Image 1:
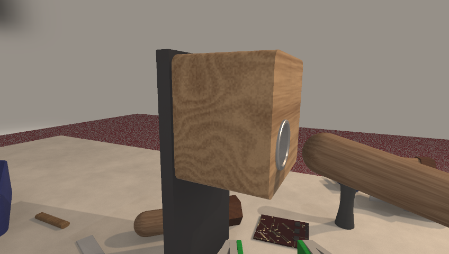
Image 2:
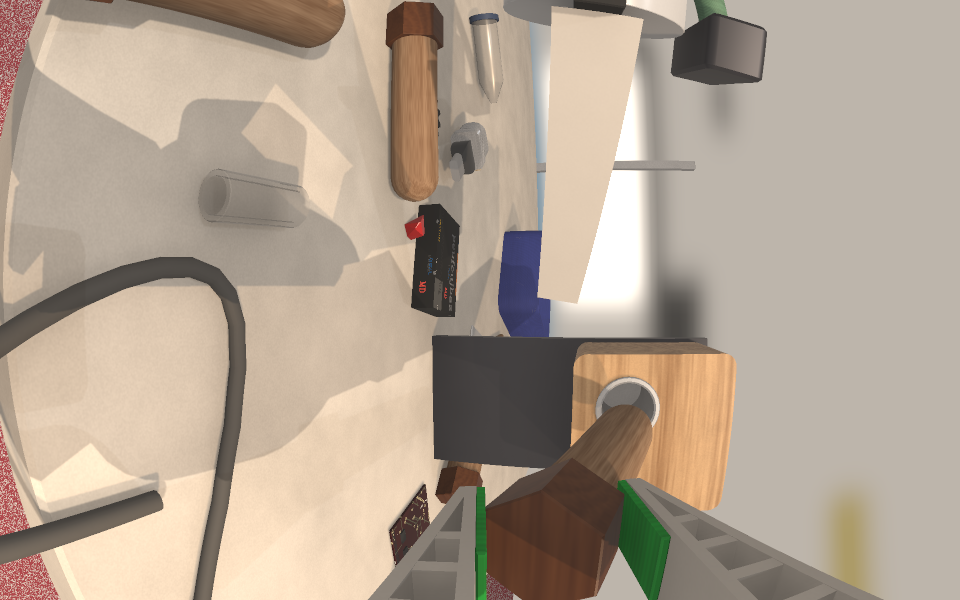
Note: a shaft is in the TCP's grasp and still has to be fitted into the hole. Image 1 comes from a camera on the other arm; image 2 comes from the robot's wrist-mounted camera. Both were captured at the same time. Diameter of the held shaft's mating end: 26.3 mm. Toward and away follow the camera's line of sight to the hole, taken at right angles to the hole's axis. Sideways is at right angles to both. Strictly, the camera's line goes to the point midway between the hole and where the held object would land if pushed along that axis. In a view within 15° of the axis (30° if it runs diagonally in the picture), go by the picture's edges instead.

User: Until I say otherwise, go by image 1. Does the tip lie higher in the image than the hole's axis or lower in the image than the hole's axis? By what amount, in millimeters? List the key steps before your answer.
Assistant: Tip at [303, 146], hole at [284, 145]
Gap along the axis ≈ 10.8 mm
Pushed straight in, it lands at [286, 143]
Its miss has a component of 1.4 px toward the top of the picture
Scale that way ≈ 1.55 px/mm
Offset = 1.4 / 1.55 = 0.9 mm
So: higher, 0.9 mm
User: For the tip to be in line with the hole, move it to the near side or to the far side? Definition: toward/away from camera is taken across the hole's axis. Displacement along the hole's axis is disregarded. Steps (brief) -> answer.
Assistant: Image 1: tip at [303, 146], hole at [284, 145]
Image 2: tip at [628, 425], hole at [628, 409]
Let g be the gap along the axis, d the offset away from image 1's camera, and s the offset downward in image 1
s ≈ -0.9 mm
In image 1 it looks 11.7 mm out along the axis: 0.98 g + 0.2 d = 11.7
In image 2 it looks 7.4 mm out along the axis: 0.26 g + 0.77 d - 0.58 s = 7.4
Solving: g = 10.9 mm, d = 5.3 mm
So: near side
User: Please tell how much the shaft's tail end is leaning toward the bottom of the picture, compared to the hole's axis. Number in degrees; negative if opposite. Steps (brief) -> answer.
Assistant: Tip at [303, 146]
50 mm back along its center line: [392, 179]
If it were straight, that would be at [398, 157]
The difference has a component of 22.2 px toward the bottom of the picture
At about 1.82 px/mm, that's 22.2 / 1.82 = 12.2 mm
Its tail end leans asin(12.2 / 50) = 14° that way, so its tip points toward the top of the picture
So: 14
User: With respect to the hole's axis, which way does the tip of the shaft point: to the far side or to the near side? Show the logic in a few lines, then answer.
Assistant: If it were straight, the shaft would be seen about 82° from end-on
It's seen about 86° from end-on
Its tail end leans 86 - 82 = 4° to the far side, so its tip points to the near side
So: near side
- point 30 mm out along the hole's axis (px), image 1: [336, 151]
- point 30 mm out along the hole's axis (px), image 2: [634, 426]
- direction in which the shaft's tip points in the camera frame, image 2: [0.48, 0.01, 0.87]
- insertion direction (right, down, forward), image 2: [0.25, 0.01, 0.97]
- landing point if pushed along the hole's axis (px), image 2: [626, 419]
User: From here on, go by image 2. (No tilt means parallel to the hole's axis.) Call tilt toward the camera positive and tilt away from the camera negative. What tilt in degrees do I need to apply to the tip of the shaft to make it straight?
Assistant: +6°
